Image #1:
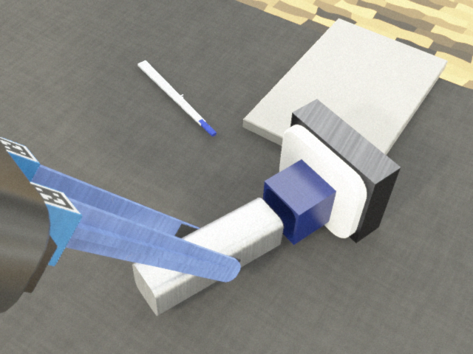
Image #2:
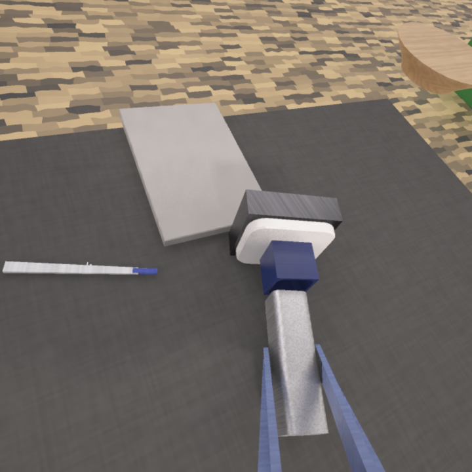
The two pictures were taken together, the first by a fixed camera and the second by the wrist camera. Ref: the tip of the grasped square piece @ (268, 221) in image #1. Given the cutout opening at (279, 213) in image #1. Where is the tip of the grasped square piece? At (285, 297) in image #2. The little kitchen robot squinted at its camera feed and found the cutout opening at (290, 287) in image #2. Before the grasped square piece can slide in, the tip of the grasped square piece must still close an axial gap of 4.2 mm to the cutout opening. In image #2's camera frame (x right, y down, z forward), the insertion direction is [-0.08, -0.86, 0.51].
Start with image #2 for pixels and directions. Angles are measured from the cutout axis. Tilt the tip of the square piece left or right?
Left
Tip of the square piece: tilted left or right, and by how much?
Right by 2°
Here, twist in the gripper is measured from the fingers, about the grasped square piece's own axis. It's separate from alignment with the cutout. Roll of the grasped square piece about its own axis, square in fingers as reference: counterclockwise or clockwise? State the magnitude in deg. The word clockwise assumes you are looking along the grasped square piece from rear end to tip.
clockwise, 17°
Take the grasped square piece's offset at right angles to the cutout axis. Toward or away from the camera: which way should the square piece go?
Toward the camera
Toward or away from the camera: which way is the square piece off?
Away from the camera
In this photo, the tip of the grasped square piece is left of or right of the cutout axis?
left
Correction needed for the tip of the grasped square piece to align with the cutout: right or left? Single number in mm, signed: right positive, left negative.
3.8
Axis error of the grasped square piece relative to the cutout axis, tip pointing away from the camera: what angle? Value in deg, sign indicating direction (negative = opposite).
3
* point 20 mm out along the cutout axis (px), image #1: (245, 234)
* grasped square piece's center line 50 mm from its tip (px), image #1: (177, 272)
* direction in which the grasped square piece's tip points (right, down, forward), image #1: [0.82, -0.41, 0.40]
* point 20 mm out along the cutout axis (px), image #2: (296, 323)
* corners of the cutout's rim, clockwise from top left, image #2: (278, 279), (316, 280), (300, 294), (266, 294)
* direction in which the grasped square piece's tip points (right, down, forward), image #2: [-0.04, -0.84, 0.54]
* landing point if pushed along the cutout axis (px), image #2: (284, 290)
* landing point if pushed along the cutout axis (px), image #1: (275, 217)
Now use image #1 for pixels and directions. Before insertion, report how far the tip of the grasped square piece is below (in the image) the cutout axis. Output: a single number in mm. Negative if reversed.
0.6
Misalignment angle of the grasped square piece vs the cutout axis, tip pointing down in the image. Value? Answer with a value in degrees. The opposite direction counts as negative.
3
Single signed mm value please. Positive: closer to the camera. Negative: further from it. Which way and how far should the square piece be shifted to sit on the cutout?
5.3
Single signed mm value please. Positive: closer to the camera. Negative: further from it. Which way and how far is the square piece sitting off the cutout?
-5.3
